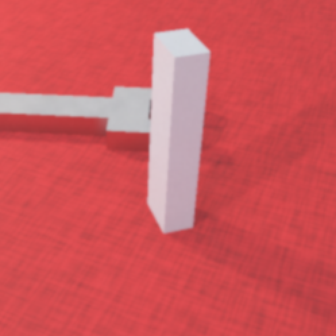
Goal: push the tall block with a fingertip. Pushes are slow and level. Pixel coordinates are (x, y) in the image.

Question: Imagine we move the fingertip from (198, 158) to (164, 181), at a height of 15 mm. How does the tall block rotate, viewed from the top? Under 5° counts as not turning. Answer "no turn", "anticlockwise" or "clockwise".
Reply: anticlockwise
